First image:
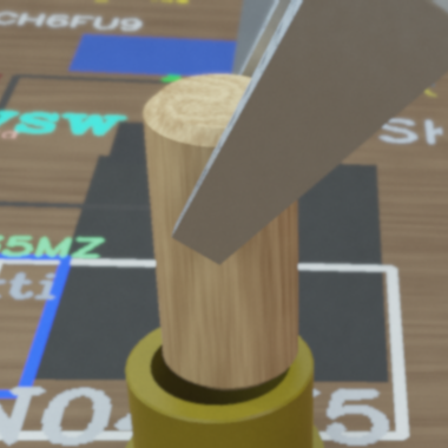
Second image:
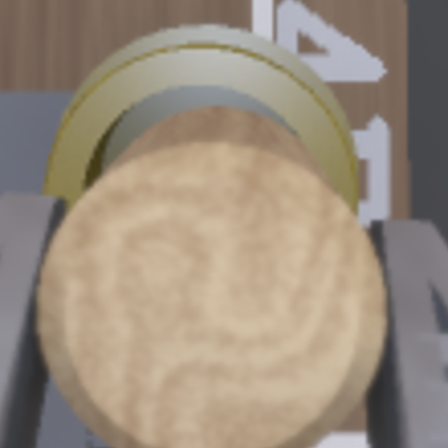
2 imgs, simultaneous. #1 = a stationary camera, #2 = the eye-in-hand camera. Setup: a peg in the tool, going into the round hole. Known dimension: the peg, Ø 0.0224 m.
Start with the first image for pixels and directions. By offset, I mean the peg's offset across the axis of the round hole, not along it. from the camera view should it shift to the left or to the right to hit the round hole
to the left

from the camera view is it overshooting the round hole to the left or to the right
to the right

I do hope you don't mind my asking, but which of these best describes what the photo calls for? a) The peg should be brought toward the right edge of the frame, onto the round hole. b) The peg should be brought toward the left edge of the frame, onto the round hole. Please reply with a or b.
b

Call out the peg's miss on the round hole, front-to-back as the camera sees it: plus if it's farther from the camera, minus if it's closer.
+1.5 mm

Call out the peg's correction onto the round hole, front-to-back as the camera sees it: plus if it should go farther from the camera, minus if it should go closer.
-1.5 mm

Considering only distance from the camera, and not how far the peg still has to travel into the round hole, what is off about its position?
It is too far from the camera
